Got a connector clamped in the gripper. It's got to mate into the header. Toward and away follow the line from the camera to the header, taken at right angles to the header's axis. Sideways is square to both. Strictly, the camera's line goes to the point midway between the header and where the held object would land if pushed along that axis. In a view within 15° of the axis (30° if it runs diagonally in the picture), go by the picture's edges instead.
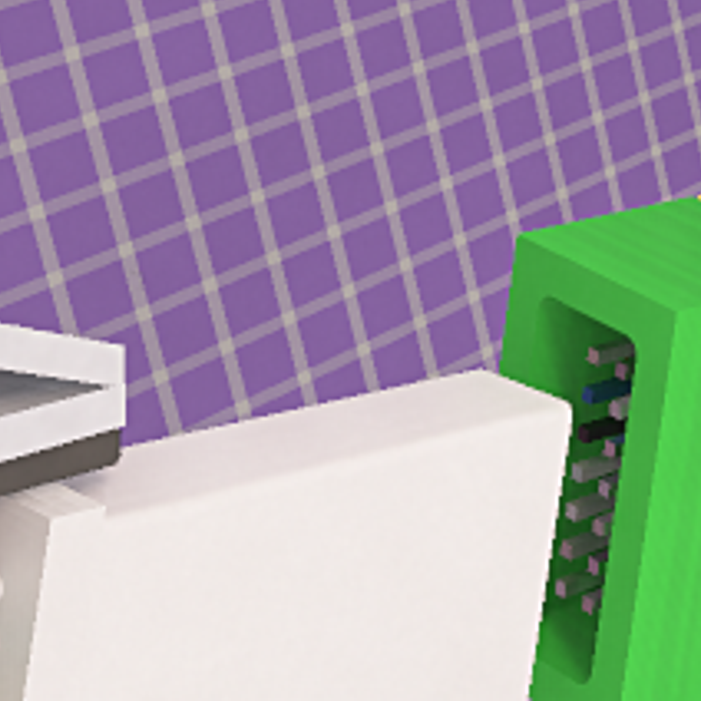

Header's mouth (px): (564, 489)
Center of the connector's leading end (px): (499, 564)
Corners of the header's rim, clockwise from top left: (540, 291), (638, 340), (589, 691), (494, 630)
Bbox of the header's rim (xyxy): [494, 291, 638, 691]
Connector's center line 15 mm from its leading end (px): (201, 661)
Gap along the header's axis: 4.0 mm
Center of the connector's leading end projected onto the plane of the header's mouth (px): (570, 538)
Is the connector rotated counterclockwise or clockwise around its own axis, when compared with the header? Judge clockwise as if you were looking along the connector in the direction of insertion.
Counterclockwise
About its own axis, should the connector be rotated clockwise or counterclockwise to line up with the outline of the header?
Clockwise
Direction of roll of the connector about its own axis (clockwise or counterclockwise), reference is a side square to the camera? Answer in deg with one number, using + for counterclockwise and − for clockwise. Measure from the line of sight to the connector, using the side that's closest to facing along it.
-30
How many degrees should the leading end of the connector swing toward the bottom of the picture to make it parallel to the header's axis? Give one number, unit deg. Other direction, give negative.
-2
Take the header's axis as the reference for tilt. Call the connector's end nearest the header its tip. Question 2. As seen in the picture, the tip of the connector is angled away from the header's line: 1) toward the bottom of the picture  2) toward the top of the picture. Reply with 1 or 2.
1
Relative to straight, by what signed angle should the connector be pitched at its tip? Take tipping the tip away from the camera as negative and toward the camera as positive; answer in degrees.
+6°
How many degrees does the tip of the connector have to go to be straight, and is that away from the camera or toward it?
6°, toward the camera
